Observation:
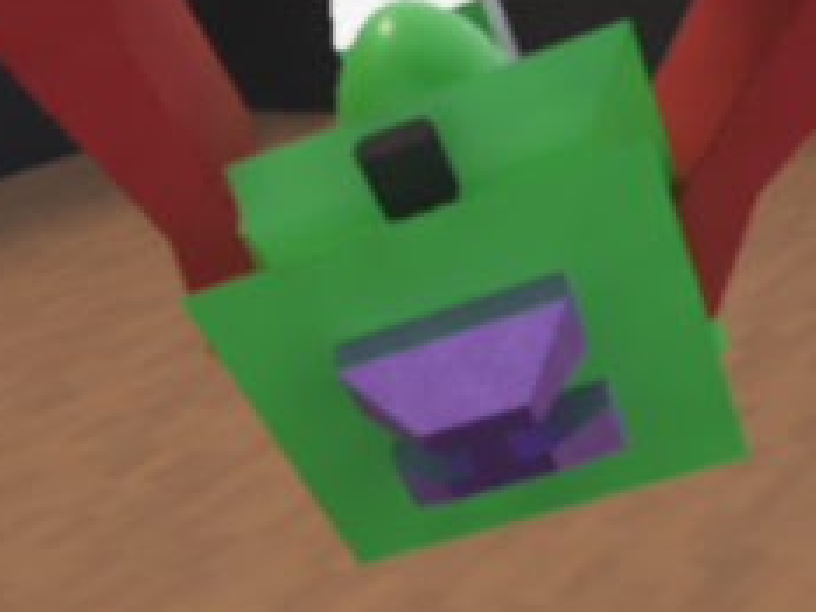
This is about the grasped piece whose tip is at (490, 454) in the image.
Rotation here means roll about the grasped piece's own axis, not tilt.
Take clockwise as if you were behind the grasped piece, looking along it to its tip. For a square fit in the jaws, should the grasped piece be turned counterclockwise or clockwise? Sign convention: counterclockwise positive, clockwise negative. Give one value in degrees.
19
